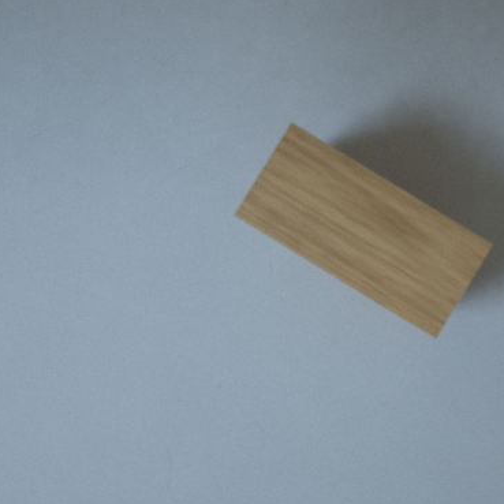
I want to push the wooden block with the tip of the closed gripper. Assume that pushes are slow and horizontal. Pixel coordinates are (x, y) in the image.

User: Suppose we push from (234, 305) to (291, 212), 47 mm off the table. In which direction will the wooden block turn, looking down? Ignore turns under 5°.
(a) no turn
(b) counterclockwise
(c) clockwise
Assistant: c
